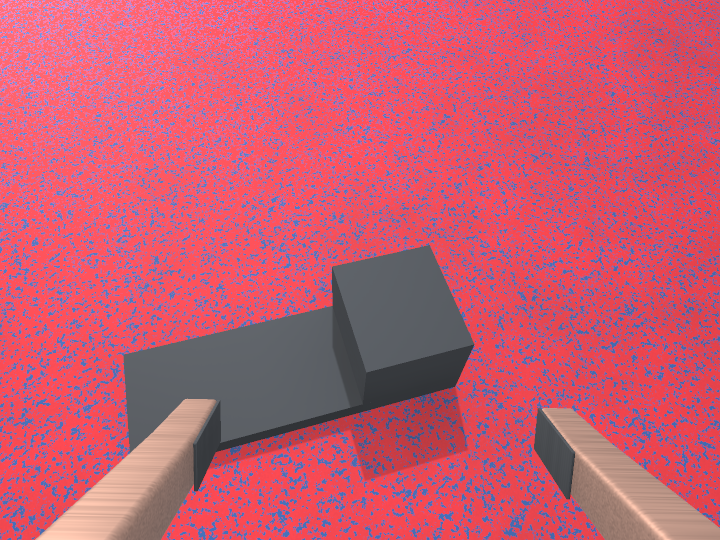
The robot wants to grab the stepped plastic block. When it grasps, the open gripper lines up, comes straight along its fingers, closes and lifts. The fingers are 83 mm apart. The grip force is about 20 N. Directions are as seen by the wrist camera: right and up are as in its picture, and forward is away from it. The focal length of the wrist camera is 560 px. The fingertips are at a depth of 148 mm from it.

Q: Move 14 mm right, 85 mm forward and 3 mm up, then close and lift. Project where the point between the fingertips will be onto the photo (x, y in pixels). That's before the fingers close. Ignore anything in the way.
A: (405, 362)

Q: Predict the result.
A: It's held firmly, and lifts cleanly.

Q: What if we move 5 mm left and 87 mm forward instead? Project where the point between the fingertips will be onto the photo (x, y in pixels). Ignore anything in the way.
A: (359, 367)

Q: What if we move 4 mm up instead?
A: (379, 411)

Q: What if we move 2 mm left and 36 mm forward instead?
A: (368, 394)
